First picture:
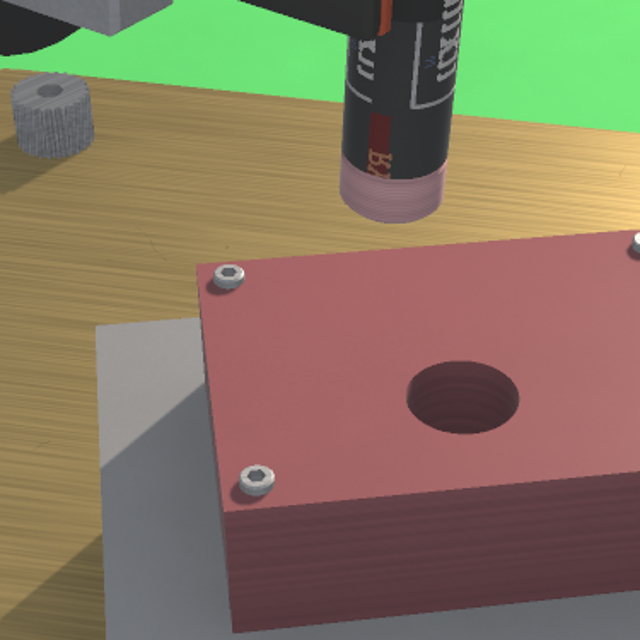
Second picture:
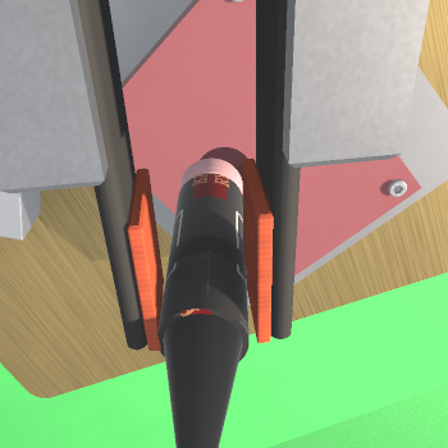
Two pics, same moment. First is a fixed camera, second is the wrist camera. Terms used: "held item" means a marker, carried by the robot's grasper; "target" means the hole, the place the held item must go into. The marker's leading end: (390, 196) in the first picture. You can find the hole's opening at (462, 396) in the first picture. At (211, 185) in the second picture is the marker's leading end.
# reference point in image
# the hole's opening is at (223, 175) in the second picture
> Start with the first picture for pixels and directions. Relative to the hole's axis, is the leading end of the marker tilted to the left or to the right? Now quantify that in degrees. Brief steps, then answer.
Leading end at (390, 196)
30 mm back along its center line: (405, 20)
If it were straight, that would be at (393, 16)
The difference has a component of 12.4 px to the right
At about 7.17 px/mm, that's 12.4 / 7.17 = 1.7 mm
Its rear end leans asin(1.7 / 30) = 3° that way, so its leading end points to the left
So: left, 3 degrees
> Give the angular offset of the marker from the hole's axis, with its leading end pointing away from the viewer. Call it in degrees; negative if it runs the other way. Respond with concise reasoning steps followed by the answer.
If it were straight, the marker would be seen about 56° from end-on
It's seen about 54° from end-on
Its rear end leans 56 - 54 = 2° toward the viewer, so its leading end points away from the viewer
So: 2
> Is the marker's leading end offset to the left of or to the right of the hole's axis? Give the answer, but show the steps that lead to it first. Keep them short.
Leading end at (390, 196), hole at (462, 396)
Gap along the axis ≈ 35.6 mm
Pushed straight in, it lands at (388, 378)
Its miss has a component of 74.2 px to the left
Scale that way ≈ 6.11 px/mm
Offset = 74.2 / 6.11 = 12.1 mm
So: left
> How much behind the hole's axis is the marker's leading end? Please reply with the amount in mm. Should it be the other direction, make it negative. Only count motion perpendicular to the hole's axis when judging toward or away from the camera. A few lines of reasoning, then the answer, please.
The first picture: leading end at (390, 196), hole at (462, 396)
The second picture: leading end at (211, 185), hole at (223, 175)
Let g be the gap along the axis, d the offset away from the first picture's camera, and s the offset to the right in the first picture
s ≈ -12.1 mm
In the first picture it looks 29.7 mm out along the axis: 0.77 g + 0.64 d + 0.02 s = 29.7
In the second picture it looks -3.1 mm across the axis (right is positive): 0.84 d + 0.54 s = -3.1
Solving: g = 35.5 mm, d = 4.1 mm
So: 4.1
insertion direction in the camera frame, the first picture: [-0.02, 0.76, 0.65]
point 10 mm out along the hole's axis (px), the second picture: (223, 188)
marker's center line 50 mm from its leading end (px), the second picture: (203, 321)
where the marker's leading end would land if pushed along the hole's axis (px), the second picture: (214, 137)
